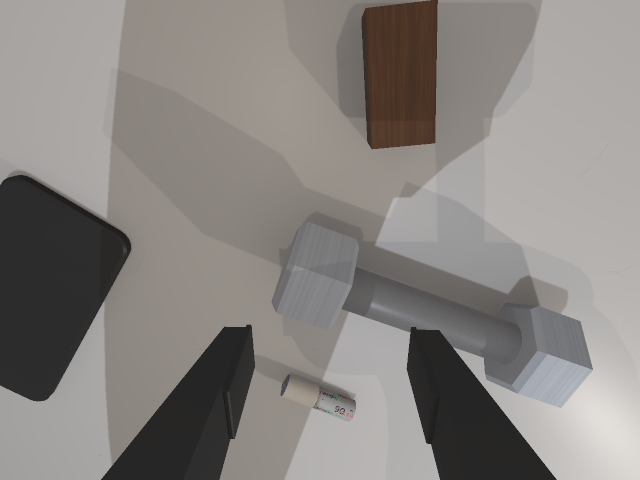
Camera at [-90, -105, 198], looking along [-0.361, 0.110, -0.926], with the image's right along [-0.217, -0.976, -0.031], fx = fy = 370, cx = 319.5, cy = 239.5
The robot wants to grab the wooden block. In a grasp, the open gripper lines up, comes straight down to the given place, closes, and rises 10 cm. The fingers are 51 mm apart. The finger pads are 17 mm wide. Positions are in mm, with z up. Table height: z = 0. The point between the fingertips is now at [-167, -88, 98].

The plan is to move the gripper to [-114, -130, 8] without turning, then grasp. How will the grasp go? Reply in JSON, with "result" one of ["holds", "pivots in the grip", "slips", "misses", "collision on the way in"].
{"result": "holds"}

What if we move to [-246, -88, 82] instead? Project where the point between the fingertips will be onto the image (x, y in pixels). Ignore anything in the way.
[367, 464]

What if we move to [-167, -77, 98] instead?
[297, 352]
